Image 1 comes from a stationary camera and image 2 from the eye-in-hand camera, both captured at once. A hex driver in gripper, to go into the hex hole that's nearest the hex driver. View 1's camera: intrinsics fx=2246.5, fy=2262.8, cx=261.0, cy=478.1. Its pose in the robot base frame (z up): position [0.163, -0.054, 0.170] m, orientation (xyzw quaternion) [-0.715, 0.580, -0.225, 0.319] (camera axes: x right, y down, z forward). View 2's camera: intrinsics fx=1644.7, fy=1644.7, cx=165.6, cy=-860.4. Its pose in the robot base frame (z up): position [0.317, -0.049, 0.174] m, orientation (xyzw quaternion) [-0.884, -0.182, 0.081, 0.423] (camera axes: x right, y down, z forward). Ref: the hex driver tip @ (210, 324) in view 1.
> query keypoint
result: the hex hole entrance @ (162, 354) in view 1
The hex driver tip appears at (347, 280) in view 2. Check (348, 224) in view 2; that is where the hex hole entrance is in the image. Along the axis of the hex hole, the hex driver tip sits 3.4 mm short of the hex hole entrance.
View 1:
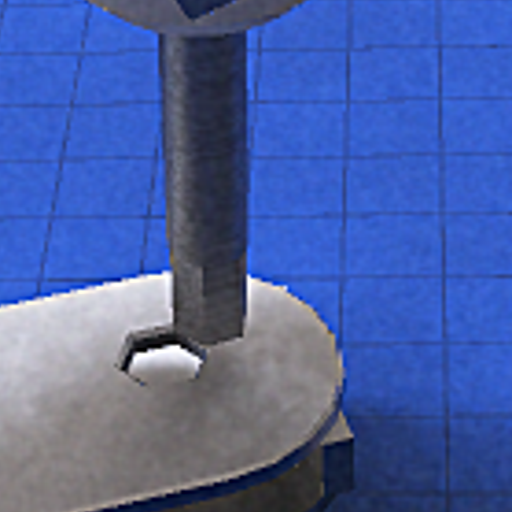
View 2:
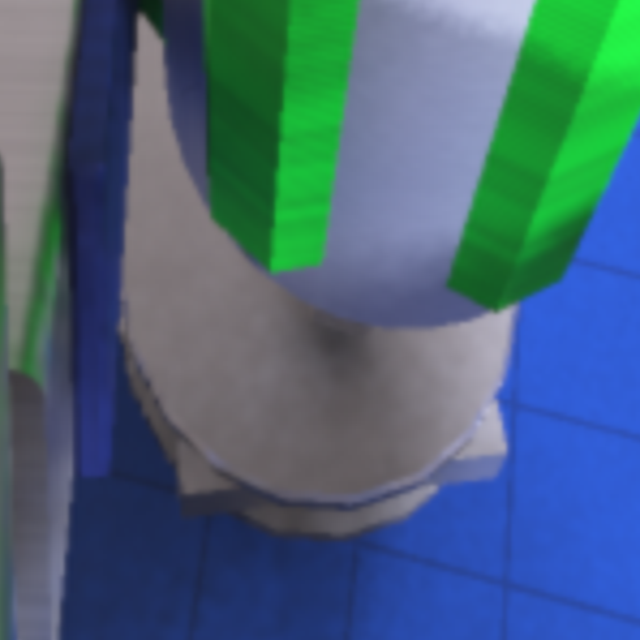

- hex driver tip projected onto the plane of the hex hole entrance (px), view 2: (344, 296)

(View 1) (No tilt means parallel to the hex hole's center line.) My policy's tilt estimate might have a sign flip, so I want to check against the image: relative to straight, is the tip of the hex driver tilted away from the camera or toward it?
The tip is tilted away from the camera.
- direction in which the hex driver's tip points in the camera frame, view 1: [0.01, 0.70, 0.71]
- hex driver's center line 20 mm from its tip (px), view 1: (205, 148)

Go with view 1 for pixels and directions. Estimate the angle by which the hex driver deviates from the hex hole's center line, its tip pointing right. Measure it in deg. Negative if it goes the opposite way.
-2
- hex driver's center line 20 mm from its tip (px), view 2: (364, 187)

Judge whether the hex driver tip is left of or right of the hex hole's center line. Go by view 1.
right

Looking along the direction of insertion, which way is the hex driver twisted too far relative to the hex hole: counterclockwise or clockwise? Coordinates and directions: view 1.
counterclockwise

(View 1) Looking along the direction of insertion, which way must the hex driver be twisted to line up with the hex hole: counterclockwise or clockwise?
clockwise
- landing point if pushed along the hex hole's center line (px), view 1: (212, 352)
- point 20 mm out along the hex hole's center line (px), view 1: (145, 180)
